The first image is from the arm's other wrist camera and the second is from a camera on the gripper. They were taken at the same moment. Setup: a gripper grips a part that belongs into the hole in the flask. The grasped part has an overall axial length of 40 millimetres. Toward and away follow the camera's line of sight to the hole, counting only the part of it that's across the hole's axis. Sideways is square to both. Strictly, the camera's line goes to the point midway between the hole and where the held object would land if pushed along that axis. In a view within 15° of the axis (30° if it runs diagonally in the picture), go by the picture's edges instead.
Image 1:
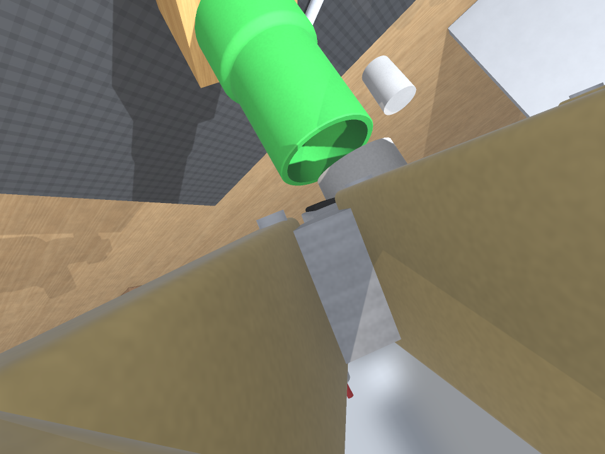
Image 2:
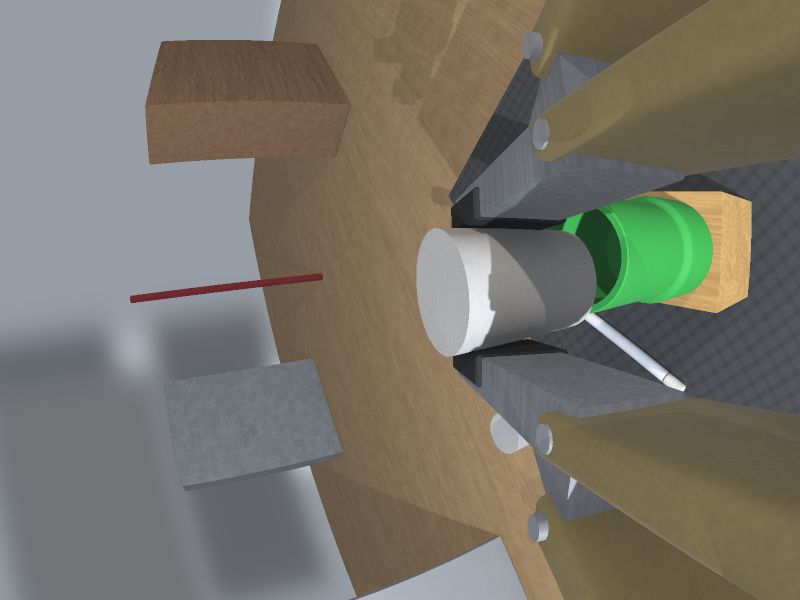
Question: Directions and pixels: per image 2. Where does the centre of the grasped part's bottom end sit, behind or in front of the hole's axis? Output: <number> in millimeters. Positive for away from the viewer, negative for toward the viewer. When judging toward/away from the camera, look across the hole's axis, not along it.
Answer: 2.0
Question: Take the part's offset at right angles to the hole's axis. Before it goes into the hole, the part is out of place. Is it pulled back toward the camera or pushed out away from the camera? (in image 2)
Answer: Pushed out
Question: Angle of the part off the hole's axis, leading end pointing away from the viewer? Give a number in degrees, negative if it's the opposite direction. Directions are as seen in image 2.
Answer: -10
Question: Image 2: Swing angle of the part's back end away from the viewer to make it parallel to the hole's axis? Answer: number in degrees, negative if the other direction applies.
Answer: -10
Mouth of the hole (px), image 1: [327, 153]
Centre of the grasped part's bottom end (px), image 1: [353, 162]
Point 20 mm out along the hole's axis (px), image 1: [358, 201]
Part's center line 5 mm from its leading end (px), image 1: [360, 174]
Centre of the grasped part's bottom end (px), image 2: [563, 278]
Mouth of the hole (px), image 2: [578, 254]
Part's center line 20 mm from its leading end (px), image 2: [507, 285]
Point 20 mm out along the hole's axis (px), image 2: [534, 258]
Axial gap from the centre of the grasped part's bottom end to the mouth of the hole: 6.5 mm
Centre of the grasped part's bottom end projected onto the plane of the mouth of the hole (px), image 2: [575, 277]
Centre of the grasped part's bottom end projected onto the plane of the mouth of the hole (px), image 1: [344, 148]
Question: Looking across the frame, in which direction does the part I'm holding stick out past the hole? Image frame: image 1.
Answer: To the right.
